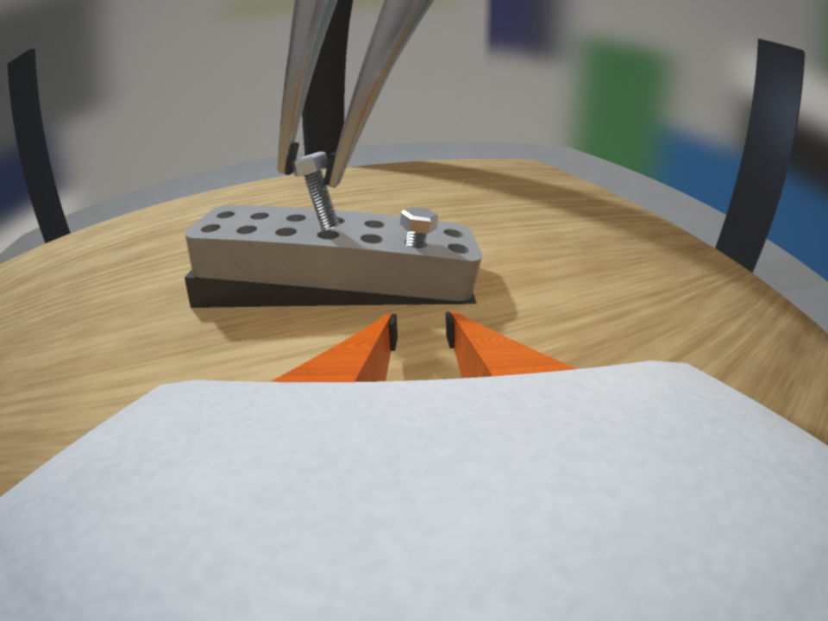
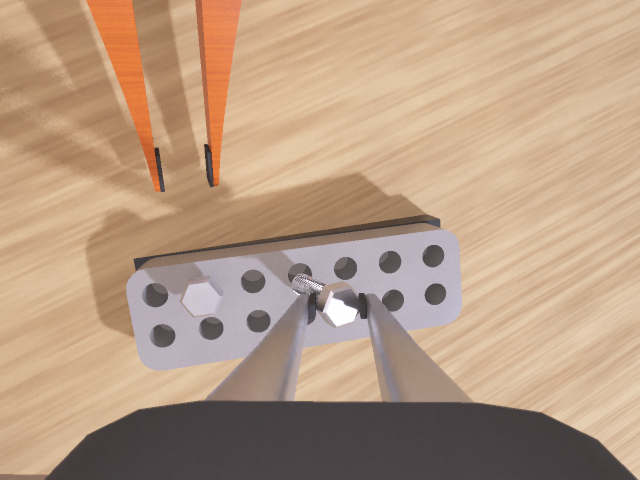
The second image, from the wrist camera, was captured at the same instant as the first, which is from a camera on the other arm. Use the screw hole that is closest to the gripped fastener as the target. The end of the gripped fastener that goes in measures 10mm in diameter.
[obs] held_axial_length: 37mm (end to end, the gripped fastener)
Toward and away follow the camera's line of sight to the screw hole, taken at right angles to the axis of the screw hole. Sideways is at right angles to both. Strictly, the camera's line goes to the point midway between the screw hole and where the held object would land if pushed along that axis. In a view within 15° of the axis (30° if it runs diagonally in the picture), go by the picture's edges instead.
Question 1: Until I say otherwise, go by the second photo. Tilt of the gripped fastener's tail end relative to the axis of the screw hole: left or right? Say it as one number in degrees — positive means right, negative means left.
18

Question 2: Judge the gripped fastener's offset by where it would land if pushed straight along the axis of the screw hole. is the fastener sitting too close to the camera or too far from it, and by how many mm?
too far from the camera, 3.2 mm

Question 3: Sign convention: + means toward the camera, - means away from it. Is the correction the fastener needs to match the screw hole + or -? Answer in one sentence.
The correction is +.

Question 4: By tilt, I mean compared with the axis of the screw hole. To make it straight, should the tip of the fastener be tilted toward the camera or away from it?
The tip should be tilted 8° away from the camera.
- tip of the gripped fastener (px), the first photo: (330, 227)
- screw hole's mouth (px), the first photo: (328, 234)
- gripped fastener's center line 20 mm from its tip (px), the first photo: (318, 190)
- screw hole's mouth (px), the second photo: (300, 274)
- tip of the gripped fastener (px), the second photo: (300, 283)
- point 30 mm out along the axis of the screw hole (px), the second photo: (308, 293)
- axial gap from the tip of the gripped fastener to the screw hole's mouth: 2.6 mm
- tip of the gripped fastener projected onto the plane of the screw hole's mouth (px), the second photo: (300, 281)
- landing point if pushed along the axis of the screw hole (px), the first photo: (330, 232)

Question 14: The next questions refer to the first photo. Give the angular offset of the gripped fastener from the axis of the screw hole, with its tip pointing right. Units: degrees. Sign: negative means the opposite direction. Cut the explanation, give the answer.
19

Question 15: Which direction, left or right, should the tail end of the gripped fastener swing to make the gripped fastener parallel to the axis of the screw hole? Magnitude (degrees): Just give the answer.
right, 19°
